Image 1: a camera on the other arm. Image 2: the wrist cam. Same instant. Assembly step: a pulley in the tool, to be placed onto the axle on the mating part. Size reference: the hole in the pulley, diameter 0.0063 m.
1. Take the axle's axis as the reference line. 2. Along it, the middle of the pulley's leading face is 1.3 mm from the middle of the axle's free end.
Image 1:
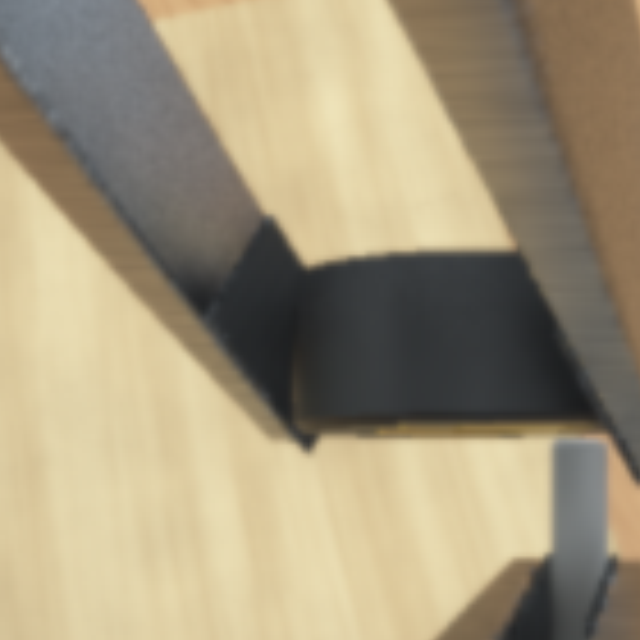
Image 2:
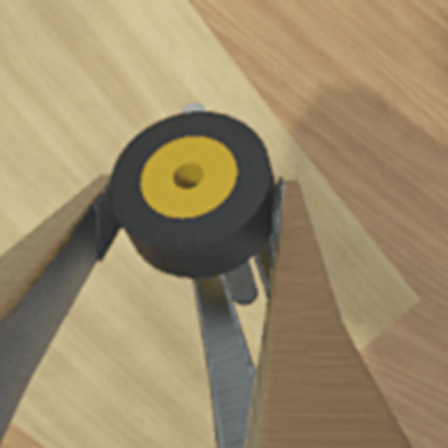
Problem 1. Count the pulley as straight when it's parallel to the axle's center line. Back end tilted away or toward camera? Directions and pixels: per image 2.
away

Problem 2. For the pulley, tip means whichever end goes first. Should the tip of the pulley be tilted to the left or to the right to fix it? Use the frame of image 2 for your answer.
The tip should be tilted to the left.

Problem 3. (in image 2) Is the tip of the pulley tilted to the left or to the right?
The tip is tilted to the right.

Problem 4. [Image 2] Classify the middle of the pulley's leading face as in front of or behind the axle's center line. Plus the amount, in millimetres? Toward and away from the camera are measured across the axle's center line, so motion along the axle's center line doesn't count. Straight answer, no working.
in front, 27 mm

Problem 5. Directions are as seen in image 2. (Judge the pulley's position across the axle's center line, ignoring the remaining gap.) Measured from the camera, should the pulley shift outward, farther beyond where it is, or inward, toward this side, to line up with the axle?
Outward
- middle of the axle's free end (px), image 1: (579, 440)
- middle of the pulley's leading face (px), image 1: (484, 431)
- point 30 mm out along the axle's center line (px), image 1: (585, 154)
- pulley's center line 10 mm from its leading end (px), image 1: (482, 317)
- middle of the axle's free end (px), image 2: (193, 111)
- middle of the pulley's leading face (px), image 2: (202, 211)
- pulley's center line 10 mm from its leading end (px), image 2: (192, 185)
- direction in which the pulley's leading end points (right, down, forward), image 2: [0.10, 0.68, 0.72]
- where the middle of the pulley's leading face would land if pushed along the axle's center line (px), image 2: (203, 213)
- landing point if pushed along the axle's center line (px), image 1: (484, 445)
